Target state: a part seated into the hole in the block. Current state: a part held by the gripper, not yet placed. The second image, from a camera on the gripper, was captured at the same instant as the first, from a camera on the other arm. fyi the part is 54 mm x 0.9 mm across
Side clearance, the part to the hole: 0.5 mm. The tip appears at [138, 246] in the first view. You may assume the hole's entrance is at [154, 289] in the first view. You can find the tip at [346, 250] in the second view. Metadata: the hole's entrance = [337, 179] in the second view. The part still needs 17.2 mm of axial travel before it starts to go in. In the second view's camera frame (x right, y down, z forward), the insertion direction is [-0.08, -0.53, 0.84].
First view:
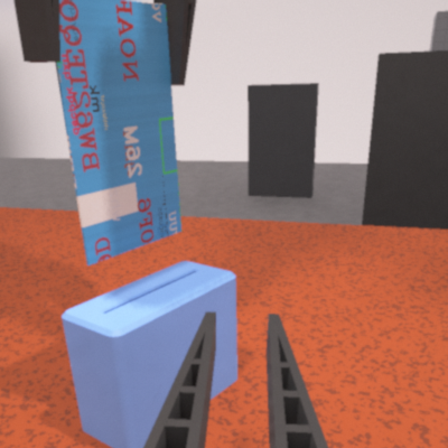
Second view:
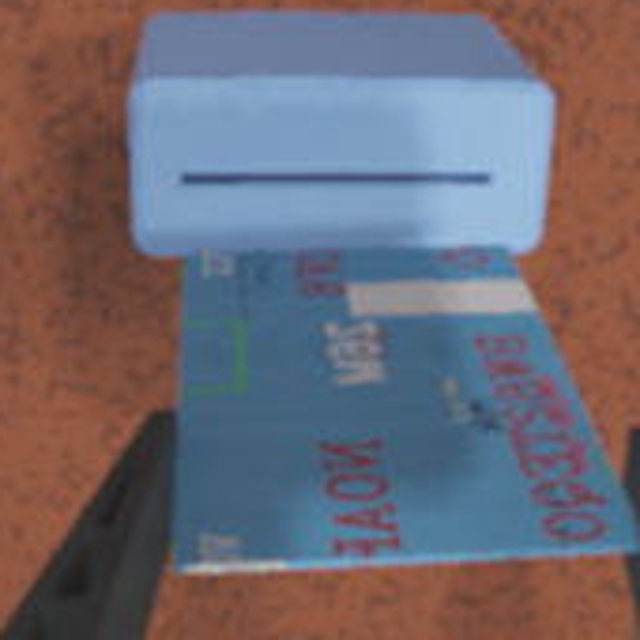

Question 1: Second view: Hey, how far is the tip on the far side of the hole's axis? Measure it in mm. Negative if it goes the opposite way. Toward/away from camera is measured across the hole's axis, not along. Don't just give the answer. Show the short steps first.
The second view: tip at [346, 250], hole at [337, 179]
The first view: tip at [138, 246], hole at [154, 289]
Let g be the gap along the axis, d the offset away from the second view's camera, and s the offset to the right in the second view
s ≈ -1.6 mm
In the second view it looks 11.8 mm out along the axis: 0.35 g + 0.94 d + 0.01 s = 11.8
In the first view it looks 17.7 mm out along the axis: 0.93 g + 0.19 d - 0.32 s = 17.7
Solving: g = 17.2 mm, d = 6.2 mm
So: 6.2
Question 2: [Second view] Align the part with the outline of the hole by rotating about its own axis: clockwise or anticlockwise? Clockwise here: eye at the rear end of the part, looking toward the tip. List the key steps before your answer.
Across its tip, its midline runs from [192, 255] to [497, 247]
Matched to the hole, that would run from [192, 251] to [497, 250]
So it's rolled about 2° anticlockwise
So: clockwise
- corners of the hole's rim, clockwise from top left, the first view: [102, 310], [194, 269], [197, 270], [106, 312]
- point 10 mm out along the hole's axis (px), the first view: [151, 266]
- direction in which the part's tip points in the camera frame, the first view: [0.04, 0.89, 0.45]
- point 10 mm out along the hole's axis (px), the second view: [342, 198]
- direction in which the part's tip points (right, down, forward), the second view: [-0.08, -0.55, 0.83]
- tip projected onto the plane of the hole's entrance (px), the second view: [337, 213]
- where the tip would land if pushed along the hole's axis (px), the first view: [142, 286]
